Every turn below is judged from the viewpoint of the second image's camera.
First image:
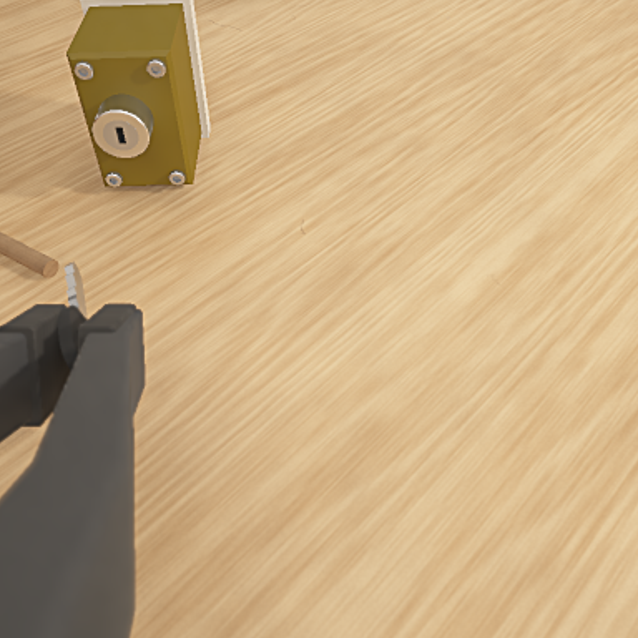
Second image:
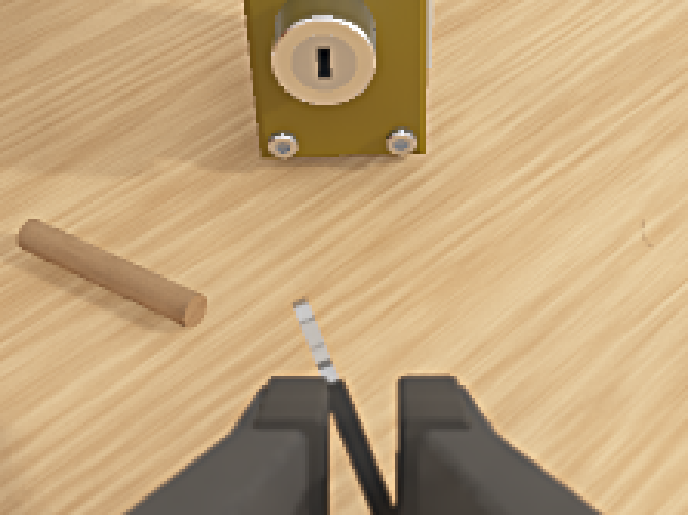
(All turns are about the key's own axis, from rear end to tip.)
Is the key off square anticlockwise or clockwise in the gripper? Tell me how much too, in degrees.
13° anticlockwise
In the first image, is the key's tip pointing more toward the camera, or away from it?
Away
